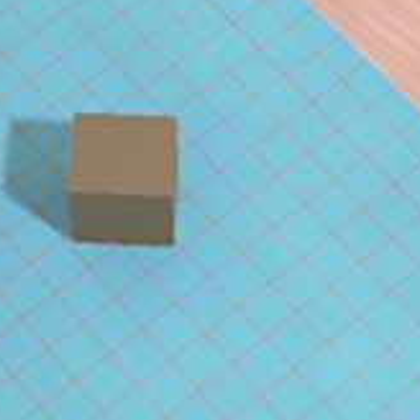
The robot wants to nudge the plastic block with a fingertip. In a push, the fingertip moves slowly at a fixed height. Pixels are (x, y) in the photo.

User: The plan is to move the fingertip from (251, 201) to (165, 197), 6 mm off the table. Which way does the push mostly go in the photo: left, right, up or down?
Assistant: left

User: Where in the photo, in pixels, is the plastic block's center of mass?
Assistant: (125, 181)

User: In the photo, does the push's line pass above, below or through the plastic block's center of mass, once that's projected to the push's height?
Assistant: Through it

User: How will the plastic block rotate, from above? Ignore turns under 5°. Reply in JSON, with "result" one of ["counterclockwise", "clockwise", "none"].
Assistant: {"result": "none"}
